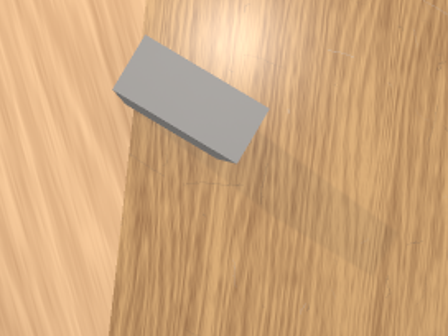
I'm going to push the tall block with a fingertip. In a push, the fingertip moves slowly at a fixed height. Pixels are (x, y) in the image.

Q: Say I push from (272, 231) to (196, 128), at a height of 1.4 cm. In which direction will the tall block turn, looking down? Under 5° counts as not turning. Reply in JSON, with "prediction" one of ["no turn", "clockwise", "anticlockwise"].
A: {"prediction": "no turn"}
